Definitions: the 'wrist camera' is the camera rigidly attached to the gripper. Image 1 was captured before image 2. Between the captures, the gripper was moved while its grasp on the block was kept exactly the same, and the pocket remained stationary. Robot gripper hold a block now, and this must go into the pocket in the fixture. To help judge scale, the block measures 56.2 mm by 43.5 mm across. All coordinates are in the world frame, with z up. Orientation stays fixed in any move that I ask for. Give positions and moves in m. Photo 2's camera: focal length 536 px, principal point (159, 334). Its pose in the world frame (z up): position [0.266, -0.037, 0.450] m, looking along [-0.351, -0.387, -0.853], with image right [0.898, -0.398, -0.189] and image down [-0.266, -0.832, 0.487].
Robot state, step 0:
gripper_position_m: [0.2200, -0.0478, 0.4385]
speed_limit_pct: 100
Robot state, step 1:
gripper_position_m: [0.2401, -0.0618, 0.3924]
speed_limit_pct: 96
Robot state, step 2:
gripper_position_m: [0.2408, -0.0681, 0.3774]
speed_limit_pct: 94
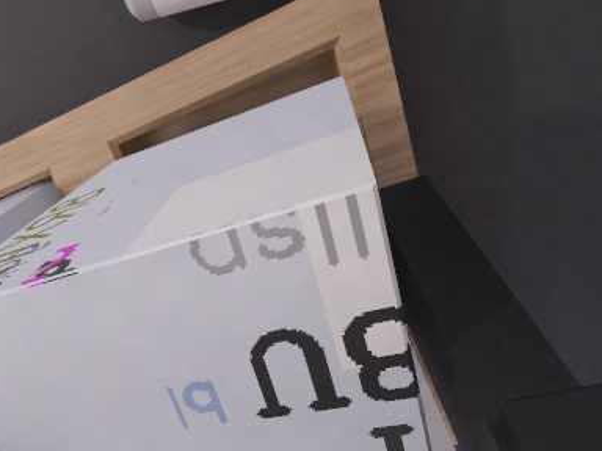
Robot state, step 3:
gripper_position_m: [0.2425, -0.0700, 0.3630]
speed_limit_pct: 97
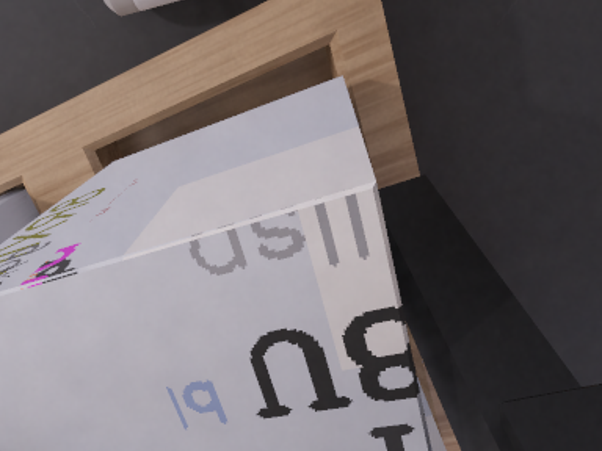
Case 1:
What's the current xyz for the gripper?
[0.2425, -0.0700, 0.3630]
